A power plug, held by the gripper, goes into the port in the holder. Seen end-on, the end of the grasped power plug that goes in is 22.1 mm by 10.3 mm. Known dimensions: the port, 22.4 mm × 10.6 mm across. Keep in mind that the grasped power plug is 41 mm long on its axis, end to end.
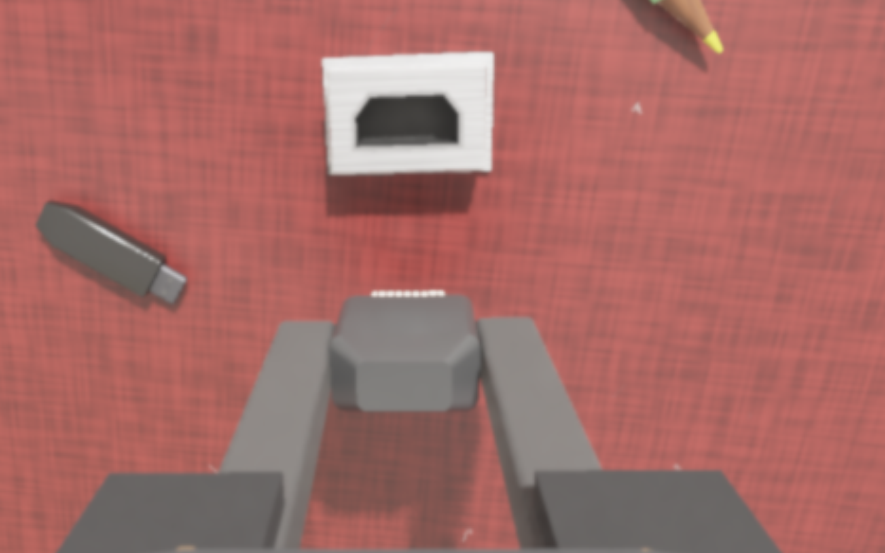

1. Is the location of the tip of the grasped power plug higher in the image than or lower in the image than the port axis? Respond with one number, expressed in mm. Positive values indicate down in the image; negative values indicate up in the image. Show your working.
Tip at (407,313), port at (407,120)
Gap along the axis ≈ 3.9 mm
Pushed straight in, it lands at (408,308)
Its miss has a component of 187.1 px down in the image
Scale that way ≈ 4.43 px/mm
Offset = 187.1 / 4.43 = 42.2 mm
=> 42.2
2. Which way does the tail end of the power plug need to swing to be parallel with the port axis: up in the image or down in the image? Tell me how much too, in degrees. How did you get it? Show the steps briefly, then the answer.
Tip at (407,313)
30 mm back along its center line: (405,364)
If it were straight, that would be at (405,364)
The difference has a component of 0.0 px down in the image
At about 4.8 px/mm, that's 0.0 / 4.8 = 0.0 mm
Its tail end leans asin(0.0 / 30) = 0° that way
=> 0 deg
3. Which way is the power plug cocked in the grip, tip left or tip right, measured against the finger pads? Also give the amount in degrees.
2 deg right
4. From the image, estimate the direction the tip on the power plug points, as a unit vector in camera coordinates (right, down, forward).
[0.08, -0.34, 0.94]
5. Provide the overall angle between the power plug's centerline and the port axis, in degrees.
0
